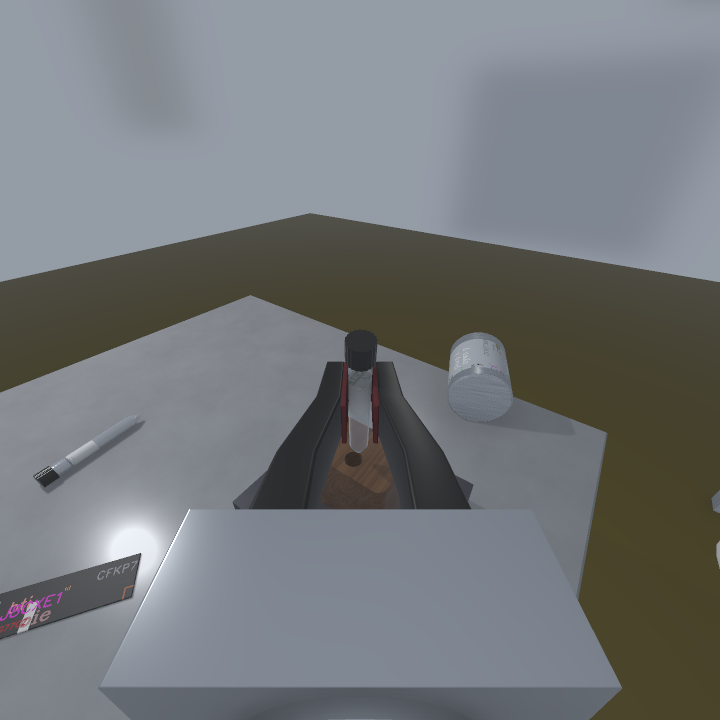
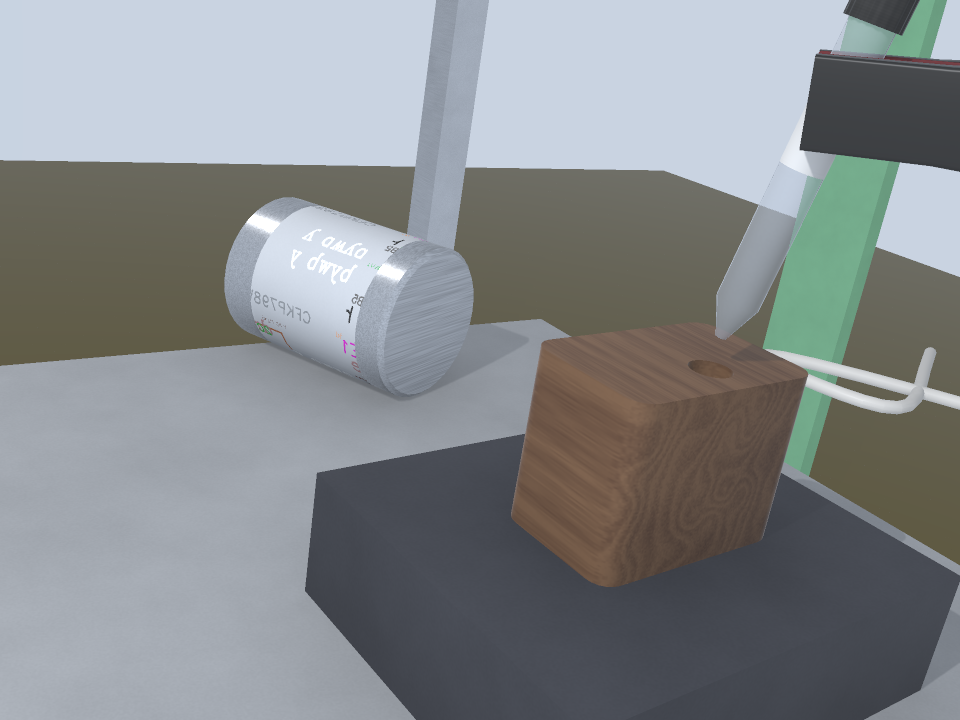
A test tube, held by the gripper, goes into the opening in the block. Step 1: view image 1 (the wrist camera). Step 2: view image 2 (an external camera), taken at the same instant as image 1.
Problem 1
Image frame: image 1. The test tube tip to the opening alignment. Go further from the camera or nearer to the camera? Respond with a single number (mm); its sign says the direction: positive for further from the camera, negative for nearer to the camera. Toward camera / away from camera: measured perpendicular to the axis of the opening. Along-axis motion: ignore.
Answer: 0.4

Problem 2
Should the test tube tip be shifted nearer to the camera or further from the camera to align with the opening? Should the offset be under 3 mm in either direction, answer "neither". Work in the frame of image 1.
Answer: neither

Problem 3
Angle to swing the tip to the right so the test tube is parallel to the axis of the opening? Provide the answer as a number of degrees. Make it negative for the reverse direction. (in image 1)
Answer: 0.4

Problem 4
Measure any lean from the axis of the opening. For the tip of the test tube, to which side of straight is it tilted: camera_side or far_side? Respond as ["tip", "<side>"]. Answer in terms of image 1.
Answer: ["tip", "far_side"]

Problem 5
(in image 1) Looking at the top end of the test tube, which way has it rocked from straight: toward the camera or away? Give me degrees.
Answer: Toward the camera, 11.5°

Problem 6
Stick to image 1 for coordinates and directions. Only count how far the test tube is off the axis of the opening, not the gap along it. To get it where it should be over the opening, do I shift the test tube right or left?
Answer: left

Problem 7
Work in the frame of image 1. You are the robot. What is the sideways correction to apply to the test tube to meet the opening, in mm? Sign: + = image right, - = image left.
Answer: -3.2 mm
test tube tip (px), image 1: (358, 451)
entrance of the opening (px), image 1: (353, 459)
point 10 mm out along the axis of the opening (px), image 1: (353, 448)
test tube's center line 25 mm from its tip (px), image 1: (359, 429)
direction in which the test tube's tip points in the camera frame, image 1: [-0.01, 0.70, 0.72]
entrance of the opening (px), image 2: (710, 369)
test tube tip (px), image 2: (720, 336)
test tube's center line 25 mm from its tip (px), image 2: (762, 250)
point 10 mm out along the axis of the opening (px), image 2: (719, 333)
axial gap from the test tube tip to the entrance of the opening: 8.1 mm
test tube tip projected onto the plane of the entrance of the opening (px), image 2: (713, 365)
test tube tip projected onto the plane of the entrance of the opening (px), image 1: (358, 459)
